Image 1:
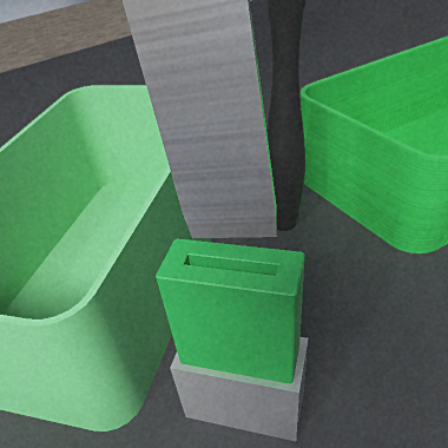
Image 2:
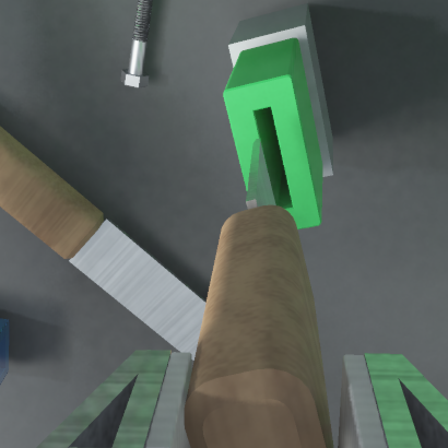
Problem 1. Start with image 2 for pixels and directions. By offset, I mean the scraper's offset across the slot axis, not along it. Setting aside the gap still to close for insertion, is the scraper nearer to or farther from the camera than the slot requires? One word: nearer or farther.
farther

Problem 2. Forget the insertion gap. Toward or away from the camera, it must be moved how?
Toward the camera

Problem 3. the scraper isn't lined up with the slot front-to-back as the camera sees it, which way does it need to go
forward, toward the camera

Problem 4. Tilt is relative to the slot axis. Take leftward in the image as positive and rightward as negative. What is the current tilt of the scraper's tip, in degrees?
2.0°

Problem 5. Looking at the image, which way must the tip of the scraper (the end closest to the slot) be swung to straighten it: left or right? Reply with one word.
right

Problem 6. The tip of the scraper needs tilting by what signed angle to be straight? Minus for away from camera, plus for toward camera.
+8.5°

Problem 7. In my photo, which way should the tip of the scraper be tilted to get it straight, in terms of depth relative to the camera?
Toward the camera

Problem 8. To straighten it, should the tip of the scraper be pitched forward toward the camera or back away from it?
The tip should be pitched forward toward the camera.
